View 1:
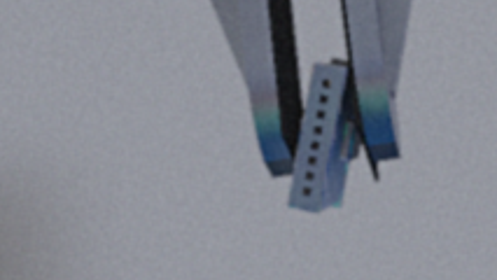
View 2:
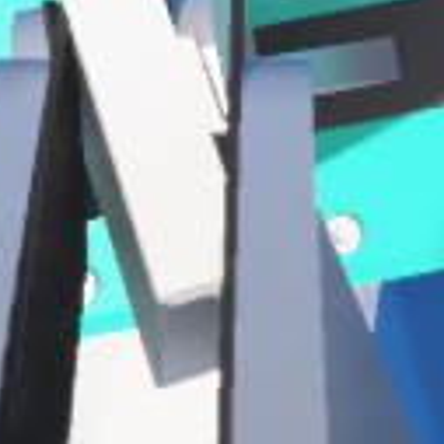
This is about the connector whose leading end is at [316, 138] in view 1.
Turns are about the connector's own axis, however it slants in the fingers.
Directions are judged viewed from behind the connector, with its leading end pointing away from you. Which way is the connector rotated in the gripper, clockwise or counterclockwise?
Counterclockwise
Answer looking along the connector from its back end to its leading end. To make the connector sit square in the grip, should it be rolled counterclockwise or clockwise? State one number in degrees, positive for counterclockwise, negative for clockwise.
-20
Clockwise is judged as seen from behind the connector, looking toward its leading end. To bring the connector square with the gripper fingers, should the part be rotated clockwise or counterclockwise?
Clockwise
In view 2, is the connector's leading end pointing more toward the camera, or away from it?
Away
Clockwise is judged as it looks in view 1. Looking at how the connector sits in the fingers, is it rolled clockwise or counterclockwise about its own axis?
Clockwise
